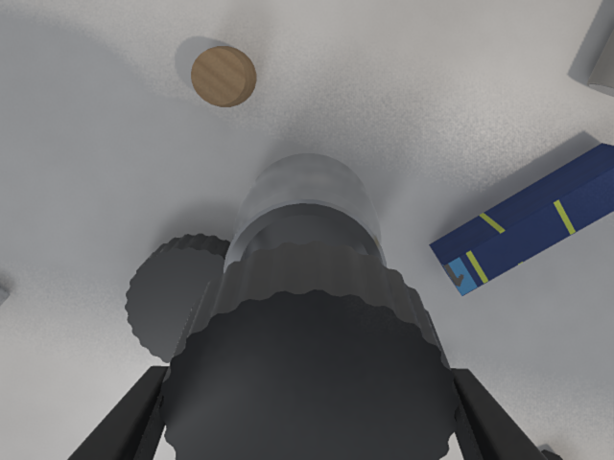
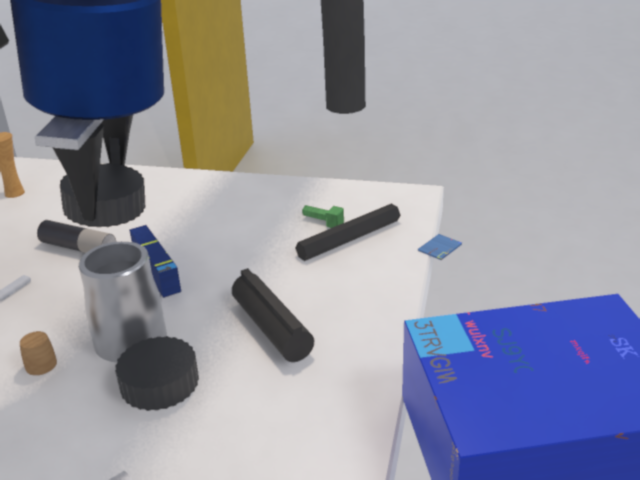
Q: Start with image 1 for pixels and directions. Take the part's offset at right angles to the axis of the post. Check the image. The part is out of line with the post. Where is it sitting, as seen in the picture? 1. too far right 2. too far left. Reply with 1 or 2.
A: 1

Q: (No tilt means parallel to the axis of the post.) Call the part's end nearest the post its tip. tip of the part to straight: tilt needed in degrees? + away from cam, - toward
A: +6.4°

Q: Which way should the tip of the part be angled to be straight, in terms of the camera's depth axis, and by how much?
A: Away from the camera, 6.4°

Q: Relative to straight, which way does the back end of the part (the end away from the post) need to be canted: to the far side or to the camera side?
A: Camera side

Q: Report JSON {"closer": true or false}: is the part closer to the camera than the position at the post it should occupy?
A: {"closer": false}
